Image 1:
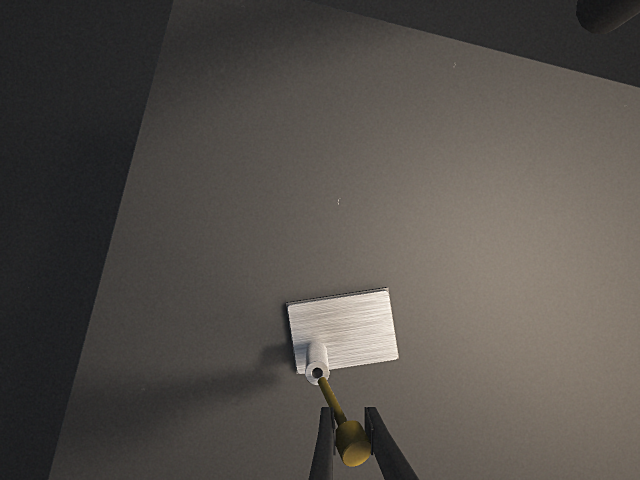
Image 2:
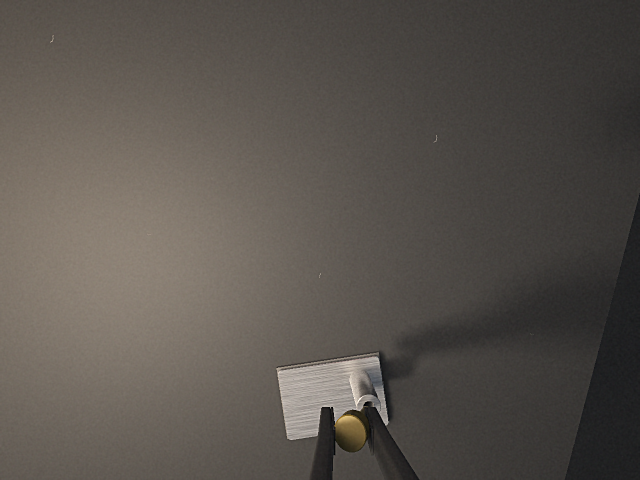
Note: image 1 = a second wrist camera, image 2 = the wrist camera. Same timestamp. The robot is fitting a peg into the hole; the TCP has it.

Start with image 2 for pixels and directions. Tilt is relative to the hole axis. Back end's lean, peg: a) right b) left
b
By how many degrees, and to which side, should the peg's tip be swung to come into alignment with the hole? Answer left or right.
12 degrees, left
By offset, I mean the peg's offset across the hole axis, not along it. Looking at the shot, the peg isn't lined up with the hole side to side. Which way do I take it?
Right
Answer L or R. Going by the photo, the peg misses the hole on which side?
L
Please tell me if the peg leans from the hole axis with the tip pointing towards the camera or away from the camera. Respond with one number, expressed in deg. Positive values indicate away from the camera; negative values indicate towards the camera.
21
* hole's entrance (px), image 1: [317, 373]
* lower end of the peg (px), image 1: [321, 380]
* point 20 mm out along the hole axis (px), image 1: [317, 387]
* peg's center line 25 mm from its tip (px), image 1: [336, 411]
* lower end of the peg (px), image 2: [366, 410]
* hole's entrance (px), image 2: [368, 407]
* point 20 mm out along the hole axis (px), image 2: [374, 424]
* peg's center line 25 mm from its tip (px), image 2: [359, 420]
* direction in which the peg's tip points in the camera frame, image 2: [0.31, 0.28, 0.91]
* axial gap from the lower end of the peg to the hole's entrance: 7.8 mm
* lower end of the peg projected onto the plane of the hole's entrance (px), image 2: [364, 404]
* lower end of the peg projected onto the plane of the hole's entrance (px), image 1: [321, 375]
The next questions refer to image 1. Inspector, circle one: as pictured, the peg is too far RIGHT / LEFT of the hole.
Right
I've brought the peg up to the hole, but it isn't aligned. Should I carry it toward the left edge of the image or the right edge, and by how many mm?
The left edge, 2.8 mm
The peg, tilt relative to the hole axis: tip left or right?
left
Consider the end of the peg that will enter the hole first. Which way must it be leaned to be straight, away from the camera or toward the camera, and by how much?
Away from the camera, 18°
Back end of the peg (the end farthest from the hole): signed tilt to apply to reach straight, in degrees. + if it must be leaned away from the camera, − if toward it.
-18°
